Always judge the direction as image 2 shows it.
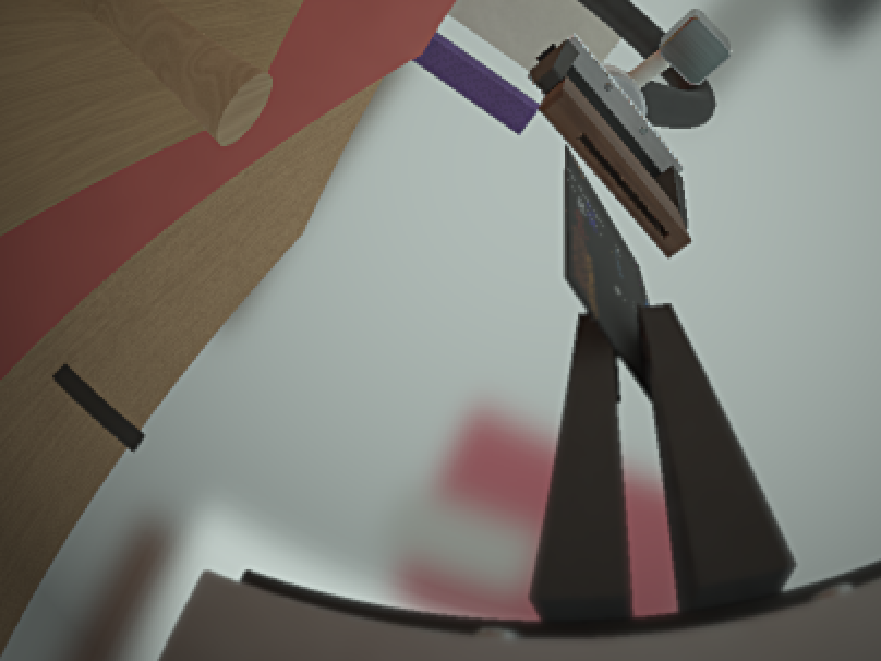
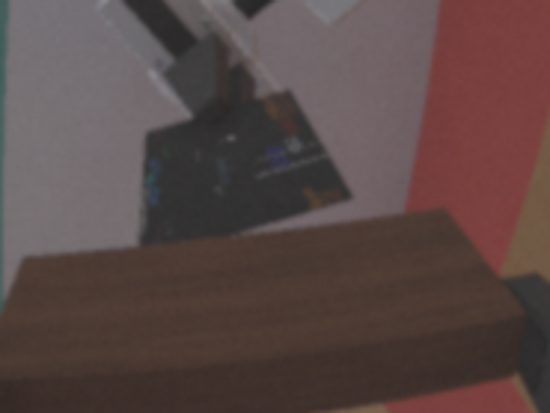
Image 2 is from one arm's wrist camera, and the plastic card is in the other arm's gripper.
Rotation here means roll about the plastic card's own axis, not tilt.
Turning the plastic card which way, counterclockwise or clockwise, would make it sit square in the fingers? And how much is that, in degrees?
23° counterclockwise
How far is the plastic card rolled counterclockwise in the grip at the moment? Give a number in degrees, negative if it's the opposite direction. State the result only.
-23
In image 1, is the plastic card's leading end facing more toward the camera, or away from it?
away
